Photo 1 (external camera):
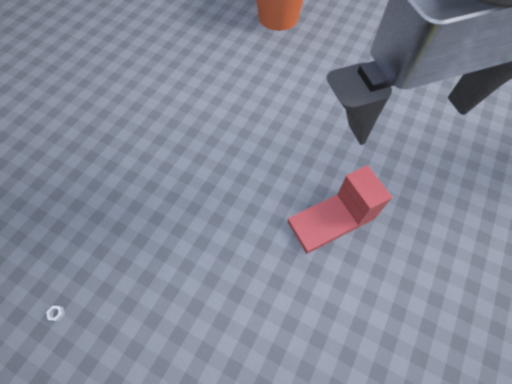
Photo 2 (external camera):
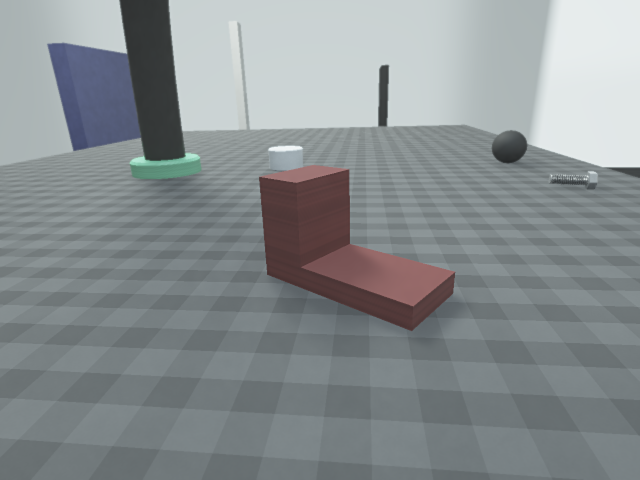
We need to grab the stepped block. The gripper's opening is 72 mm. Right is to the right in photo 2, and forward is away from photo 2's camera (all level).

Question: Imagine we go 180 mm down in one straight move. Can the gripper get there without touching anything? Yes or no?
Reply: No
